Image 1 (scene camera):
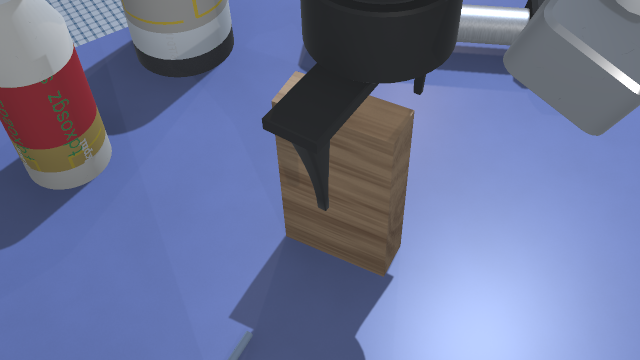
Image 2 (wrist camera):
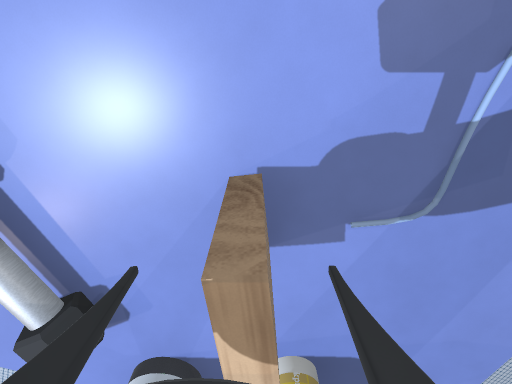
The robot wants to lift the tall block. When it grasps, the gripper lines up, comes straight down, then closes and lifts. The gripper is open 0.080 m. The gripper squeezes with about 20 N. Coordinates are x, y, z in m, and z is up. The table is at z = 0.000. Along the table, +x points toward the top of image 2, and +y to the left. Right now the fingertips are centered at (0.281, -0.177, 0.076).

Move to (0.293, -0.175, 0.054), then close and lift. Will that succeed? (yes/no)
yes

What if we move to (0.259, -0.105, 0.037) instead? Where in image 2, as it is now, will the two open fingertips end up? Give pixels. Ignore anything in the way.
(49, 255) and (185, 254)
